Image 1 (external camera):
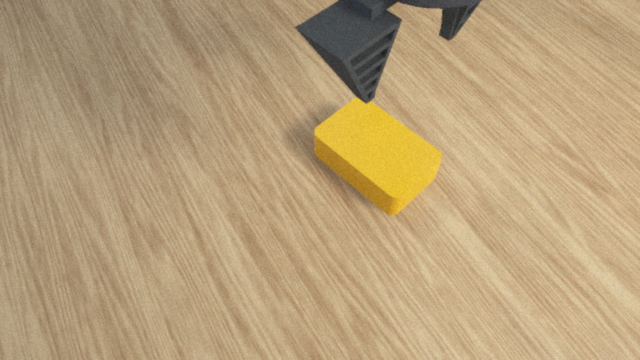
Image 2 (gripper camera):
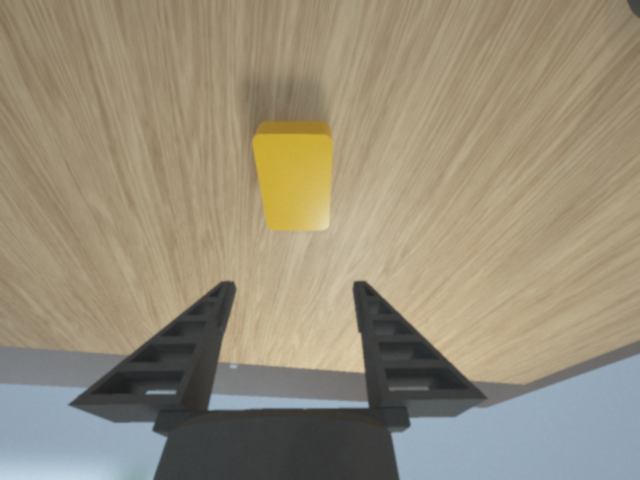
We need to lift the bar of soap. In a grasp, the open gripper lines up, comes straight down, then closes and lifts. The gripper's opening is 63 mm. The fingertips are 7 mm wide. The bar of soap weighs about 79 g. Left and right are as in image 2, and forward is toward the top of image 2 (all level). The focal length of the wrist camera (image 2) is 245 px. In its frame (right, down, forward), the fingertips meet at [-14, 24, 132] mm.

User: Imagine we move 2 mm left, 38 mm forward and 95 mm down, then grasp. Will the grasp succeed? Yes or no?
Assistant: Yes

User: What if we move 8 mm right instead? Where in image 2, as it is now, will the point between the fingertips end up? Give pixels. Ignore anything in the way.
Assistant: [309, 284]

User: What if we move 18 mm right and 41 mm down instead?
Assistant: [325, 234]

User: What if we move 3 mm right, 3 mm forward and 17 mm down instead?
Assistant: [300, 257]

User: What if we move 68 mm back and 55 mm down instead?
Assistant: [303, 279]

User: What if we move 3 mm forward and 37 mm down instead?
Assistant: [297, 234]

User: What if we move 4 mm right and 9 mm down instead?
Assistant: [302, 271]

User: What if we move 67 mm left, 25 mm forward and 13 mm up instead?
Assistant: [131, 276]

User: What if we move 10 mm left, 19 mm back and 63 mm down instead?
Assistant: [288, 233]
